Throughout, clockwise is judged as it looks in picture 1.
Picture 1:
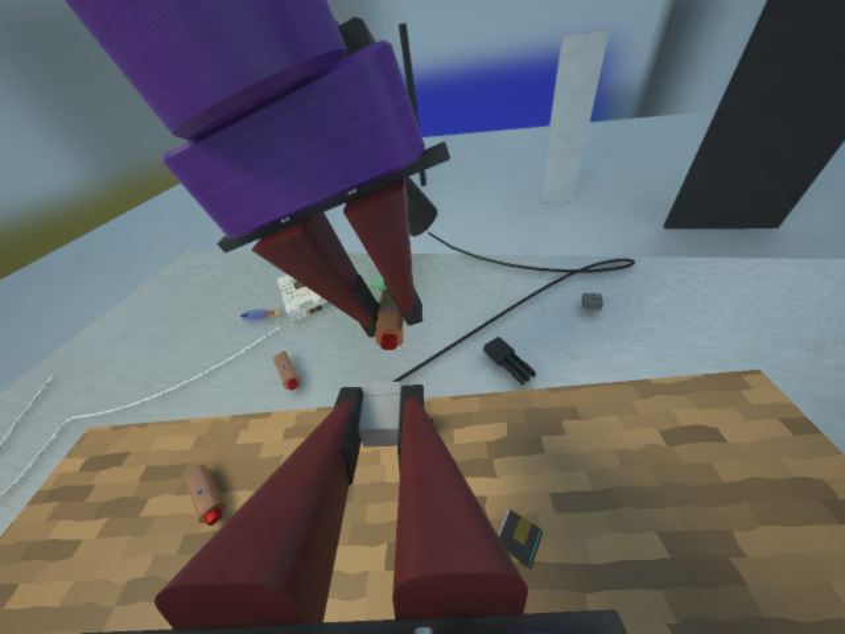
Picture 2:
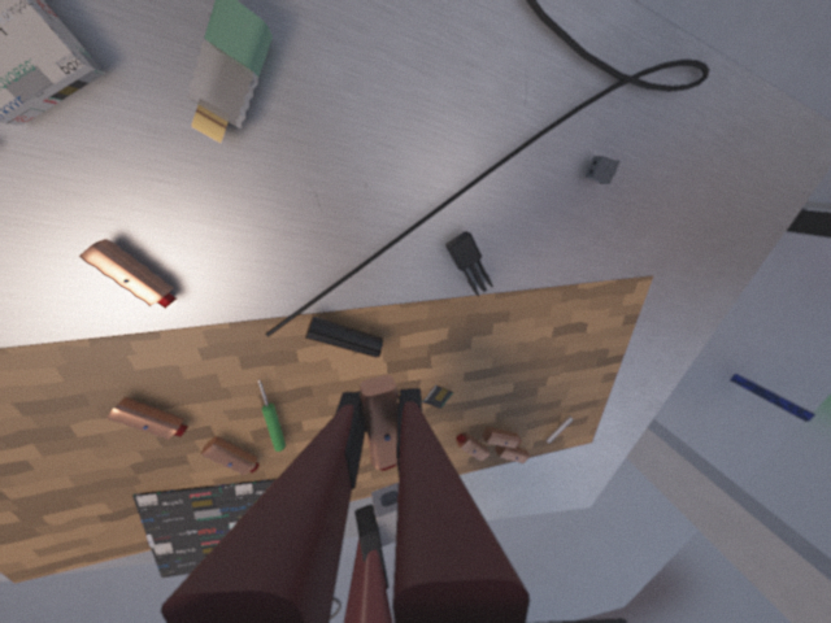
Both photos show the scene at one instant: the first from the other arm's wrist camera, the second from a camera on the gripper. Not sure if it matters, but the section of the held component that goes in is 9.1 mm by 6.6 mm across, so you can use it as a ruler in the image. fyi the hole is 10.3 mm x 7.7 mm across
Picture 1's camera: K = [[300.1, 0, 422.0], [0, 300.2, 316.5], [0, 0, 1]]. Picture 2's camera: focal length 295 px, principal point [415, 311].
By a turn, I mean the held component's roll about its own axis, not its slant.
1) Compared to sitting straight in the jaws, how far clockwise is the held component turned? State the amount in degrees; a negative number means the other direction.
20

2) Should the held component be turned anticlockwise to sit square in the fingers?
Yes
